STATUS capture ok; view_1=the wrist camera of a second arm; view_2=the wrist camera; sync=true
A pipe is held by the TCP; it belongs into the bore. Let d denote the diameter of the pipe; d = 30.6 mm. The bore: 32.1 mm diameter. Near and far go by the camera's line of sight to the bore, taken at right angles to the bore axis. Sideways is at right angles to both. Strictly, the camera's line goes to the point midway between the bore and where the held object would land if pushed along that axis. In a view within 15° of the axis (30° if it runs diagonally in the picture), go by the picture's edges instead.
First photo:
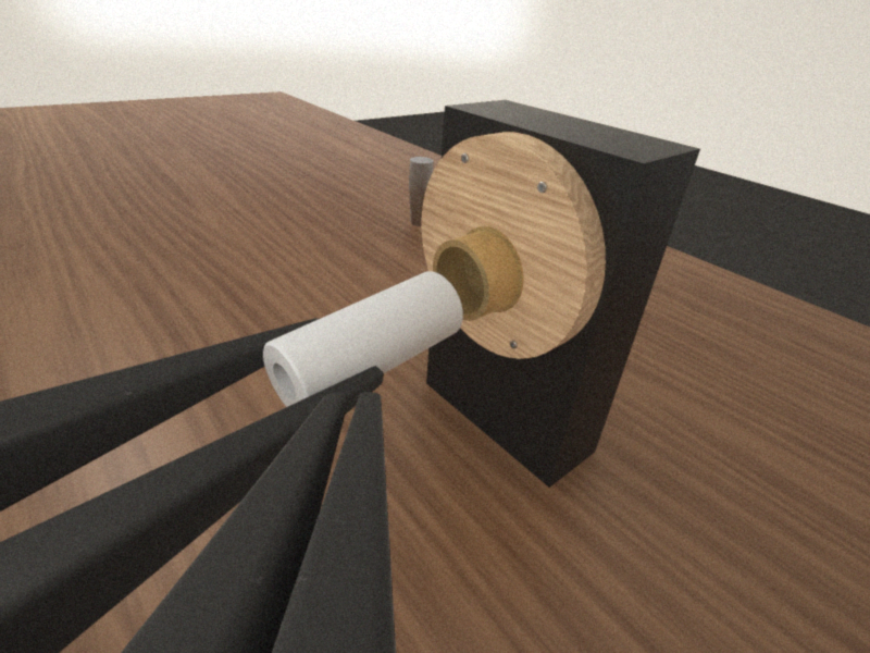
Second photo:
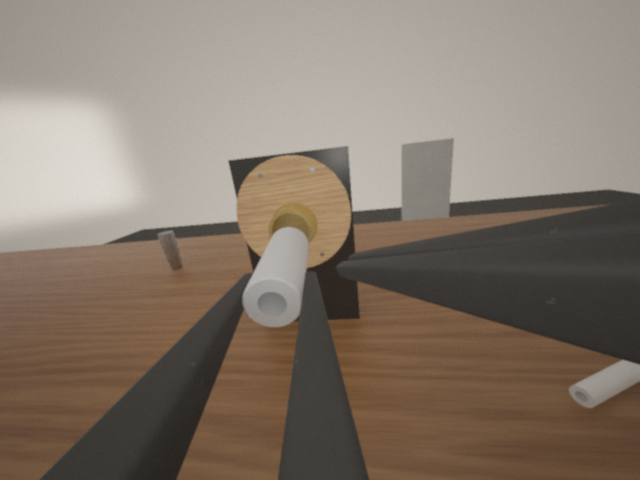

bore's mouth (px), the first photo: (459, 281)
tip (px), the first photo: (438, 303)
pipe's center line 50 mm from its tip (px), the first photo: (347, 349)
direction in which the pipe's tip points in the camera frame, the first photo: [0.71, -0.39, 0.58]
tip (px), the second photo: (289, 245)
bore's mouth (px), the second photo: (290, 231)
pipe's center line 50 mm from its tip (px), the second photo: (280, 276)
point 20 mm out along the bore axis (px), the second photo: (285, 239)
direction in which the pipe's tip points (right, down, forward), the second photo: [0.00, -0.36, 0.93]
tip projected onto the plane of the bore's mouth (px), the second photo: (292, 239)
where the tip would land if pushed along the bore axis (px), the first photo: (458, 295)

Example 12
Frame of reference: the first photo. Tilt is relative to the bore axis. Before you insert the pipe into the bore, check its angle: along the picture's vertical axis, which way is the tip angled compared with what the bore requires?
Up

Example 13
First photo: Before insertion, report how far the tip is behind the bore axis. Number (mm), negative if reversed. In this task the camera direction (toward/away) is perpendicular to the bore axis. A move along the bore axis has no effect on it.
4

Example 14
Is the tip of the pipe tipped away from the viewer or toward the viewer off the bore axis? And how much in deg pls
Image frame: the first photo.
away, 2°

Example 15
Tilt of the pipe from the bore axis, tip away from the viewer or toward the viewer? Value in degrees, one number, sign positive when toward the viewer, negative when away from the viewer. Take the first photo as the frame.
-2

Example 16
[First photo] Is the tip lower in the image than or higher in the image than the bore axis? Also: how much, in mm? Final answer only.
lower, 6 mm

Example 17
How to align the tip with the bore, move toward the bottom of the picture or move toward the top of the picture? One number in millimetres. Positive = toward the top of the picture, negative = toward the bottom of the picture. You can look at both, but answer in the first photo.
6
